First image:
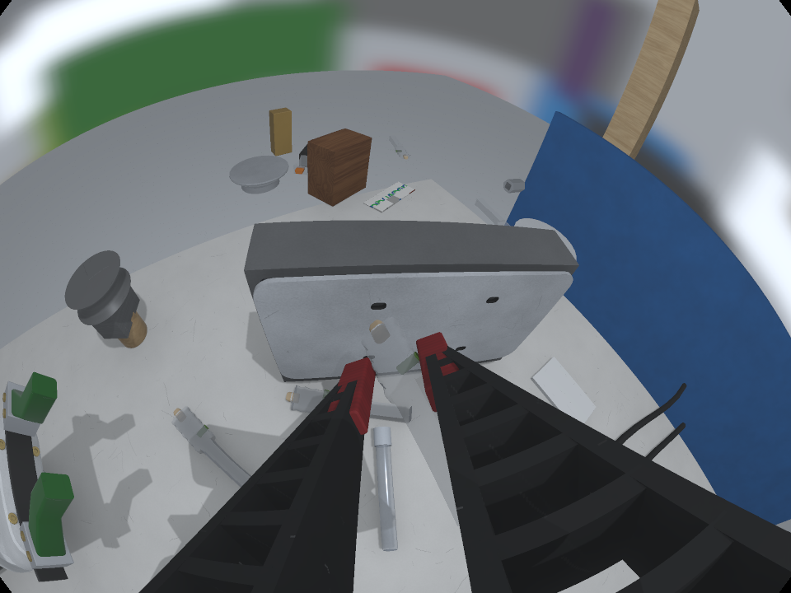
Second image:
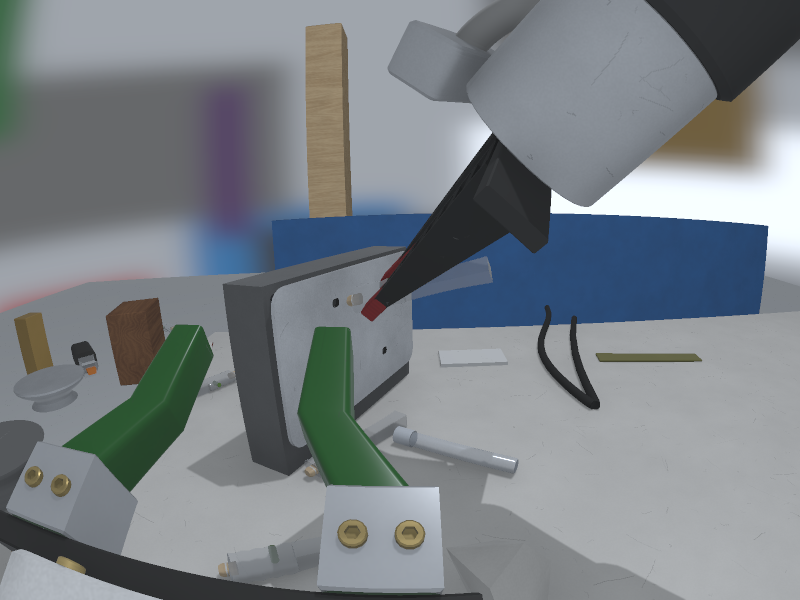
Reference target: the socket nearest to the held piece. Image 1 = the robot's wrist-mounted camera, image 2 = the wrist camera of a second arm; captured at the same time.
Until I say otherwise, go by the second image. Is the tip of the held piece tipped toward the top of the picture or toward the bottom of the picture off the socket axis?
down

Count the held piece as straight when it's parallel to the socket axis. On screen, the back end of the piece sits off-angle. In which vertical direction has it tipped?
Up

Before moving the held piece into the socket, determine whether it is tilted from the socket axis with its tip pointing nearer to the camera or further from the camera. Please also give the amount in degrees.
6.1° nearer

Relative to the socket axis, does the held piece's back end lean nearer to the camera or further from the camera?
further

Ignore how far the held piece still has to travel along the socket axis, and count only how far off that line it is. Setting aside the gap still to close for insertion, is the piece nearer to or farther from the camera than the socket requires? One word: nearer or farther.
nearer

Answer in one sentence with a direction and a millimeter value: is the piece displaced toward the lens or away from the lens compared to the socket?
It is displaced 3.7 mm toward the lens.

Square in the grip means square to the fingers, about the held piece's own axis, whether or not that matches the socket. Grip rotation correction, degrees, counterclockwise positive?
-17.8°

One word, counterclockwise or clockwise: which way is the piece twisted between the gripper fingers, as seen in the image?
counterclockwise

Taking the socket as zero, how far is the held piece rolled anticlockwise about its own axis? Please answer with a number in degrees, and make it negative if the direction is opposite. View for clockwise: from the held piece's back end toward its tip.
+41.6

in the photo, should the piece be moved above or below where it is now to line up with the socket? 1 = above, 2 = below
2

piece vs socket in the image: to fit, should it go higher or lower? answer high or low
low

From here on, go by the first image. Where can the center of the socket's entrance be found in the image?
[378, 306]

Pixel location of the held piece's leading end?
[375, 324]

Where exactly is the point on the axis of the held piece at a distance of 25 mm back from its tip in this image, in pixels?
[400, 372]

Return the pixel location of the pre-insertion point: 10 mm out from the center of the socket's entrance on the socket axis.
[382, 326]

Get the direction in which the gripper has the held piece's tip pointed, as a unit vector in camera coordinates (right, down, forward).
[-0.38, -0.59, 0.71]

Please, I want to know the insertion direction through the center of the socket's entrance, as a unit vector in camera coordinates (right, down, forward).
[-0.18, -0.78, 0.60]

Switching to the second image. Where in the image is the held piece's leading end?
[348, 301]

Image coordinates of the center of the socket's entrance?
[335, 302]

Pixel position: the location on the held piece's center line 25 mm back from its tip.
[390, 291]

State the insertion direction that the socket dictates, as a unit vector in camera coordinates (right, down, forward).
[-0.90, -0.07, 0.43]

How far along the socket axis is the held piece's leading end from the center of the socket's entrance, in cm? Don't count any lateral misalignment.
1.04 cm

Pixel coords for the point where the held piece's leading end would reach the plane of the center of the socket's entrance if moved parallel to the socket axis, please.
[332, 300]

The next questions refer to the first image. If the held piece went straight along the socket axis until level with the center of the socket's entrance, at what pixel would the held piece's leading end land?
[371, 303]

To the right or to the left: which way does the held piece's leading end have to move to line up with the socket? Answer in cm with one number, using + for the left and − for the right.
-0.26

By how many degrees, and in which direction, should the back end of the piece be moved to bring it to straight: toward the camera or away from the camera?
11.9°, away from the camera

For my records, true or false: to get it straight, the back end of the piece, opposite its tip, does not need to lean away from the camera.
False
